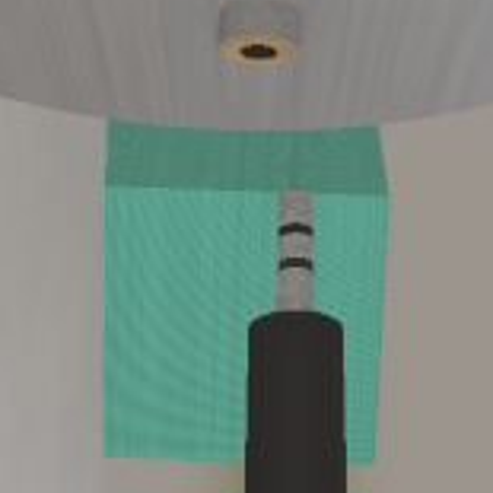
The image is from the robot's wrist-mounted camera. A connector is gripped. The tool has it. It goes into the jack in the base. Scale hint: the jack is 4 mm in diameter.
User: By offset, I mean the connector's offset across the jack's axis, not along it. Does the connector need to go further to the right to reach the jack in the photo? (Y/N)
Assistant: N
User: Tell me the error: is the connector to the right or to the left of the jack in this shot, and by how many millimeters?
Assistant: To the right, 4 millimeters
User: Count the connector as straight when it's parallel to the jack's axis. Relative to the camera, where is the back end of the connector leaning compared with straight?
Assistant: Toward the camera
